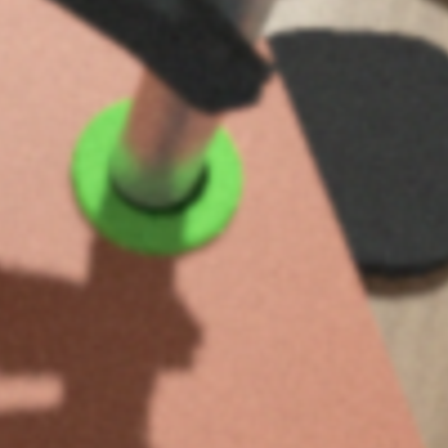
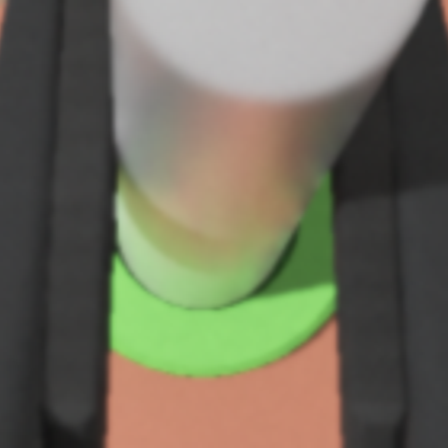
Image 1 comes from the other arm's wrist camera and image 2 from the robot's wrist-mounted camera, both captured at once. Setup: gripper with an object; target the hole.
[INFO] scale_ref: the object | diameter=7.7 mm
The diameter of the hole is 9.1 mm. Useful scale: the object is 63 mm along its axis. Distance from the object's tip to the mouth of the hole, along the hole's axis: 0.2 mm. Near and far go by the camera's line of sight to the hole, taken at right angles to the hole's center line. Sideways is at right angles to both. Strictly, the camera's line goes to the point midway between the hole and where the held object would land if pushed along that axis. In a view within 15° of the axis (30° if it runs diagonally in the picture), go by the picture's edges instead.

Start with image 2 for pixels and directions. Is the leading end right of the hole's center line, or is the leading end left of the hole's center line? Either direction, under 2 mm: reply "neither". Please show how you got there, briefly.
Leading end at (200, 225), hole at (204, 213)
Gap along the axis ≈ 0.2 mm
Pushed straight in, it lands at (200, 226)
Its miss has a component of 3.3 px left
Scale that way ≈ 21.46 px/mm
Offset = 3.3 / 21.46 = 0.2 mm
Answer: neither
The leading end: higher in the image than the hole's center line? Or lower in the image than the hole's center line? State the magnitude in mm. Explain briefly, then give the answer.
Leading end at (200, 225), hole at (204, 213)
Gap along the axis ≈ 0.2 mm
Pushed straight in, it lands at (200, 226)
Its miss has a component of 12.7 px down in the image
Scale that way ≈ 21.37 px/mm
Offset = 12.7 / 21.37 = 0.6 mm
Answer: Lower, 0.6 mm
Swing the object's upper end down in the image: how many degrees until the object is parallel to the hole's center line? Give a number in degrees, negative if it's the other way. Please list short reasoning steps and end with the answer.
Leading end at (200, 225)
50 mm back along its center line: (248, 36)
If it were straight, that would be at (247, 32)
The difference has a component of 3.7 px down in the image
At about 34.57 px/mm, that's 3.7 / 34.57 = 0.1 mm
Its upper end leans asin(0.1 / 50) = 0° that way
Answer: 0
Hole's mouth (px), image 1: (158, 170)
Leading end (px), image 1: (153, 165)
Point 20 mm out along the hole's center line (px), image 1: (205, 62)
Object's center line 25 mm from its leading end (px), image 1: (211, 27)
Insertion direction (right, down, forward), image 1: [-0.04, 0.36, 0.93]
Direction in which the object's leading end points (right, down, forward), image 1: [-0.04, 0.36, 0.93]
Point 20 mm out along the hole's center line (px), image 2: (218, 155)
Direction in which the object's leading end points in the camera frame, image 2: [-0.04, 0.17, 0.99]
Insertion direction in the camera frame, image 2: [-0.03, 0.17, 0.99]
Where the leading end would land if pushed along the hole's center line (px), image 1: (152, 166)
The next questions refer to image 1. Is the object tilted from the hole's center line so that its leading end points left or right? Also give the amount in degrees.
0 degrees
